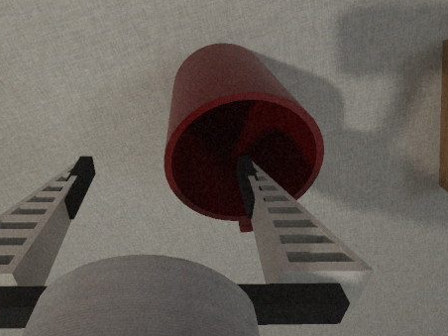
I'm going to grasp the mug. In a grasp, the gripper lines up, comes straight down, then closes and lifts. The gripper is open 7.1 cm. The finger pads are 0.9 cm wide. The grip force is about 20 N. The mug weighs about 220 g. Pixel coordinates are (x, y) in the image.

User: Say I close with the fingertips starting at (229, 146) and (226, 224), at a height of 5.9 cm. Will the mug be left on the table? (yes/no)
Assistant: no
